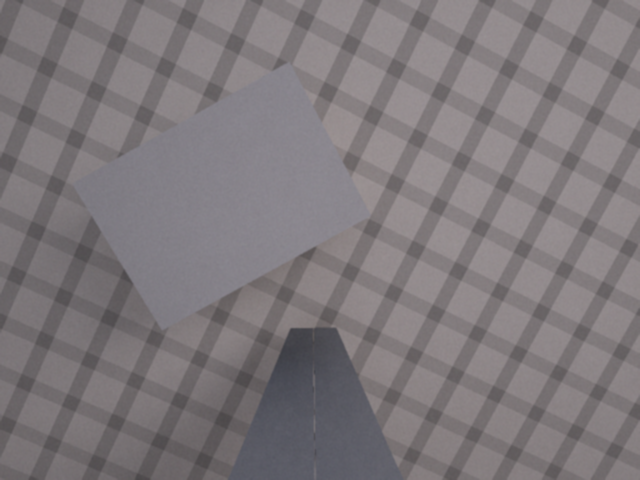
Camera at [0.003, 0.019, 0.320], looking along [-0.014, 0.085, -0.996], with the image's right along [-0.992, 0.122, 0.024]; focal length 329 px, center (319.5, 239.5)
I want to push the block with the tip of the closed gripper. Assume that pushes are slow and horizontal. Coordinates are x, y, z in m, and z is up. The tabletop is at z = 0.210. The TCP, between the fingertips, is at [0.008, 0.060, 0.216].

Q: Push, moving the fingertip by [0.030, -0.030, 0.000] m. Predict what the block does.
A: It slides, and turns clockwise by about 25° (seen from above).

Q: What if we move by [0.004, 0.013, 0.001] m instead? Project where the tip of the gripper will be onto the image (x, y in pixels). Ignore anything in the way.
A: [306, 380]

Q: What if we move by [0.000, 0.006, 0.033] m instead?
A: [317, 420]
